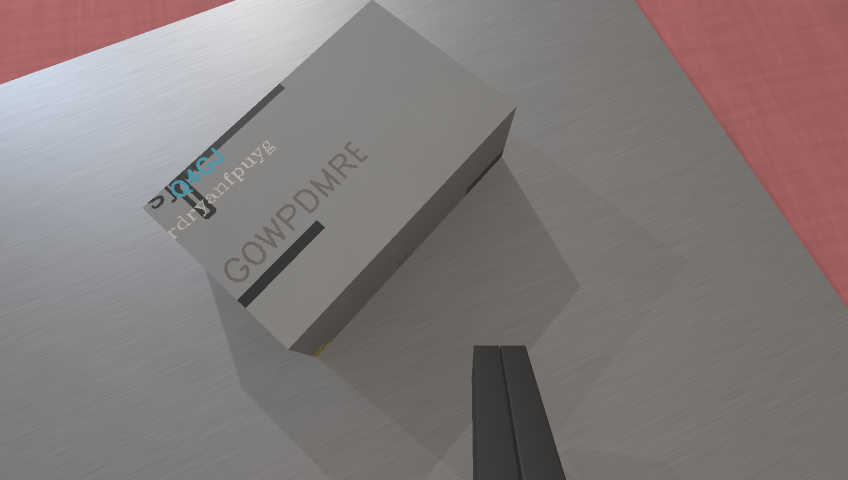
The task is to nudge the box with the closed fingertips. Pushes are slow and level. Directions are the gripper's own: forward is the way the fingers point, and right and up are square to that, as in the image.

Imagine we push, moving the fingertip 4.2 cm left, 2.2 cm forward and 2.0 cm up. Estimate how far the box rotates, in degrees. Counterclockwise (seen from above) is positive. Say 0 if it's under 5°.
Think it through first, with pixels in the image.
The push goes from (498, 362) to (334, 245).
In the image, it goes mostly left.
The center of mass is at (344, 179). Projected to the push's height, it's at (342, 173).
The push's line passes below the center of mass.
Pushing left, below the center of mass, turns it clockwise.
Answer: -18

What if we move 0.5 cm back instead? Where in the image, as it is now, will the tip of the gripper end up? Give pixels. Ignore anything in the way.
(500, 377)
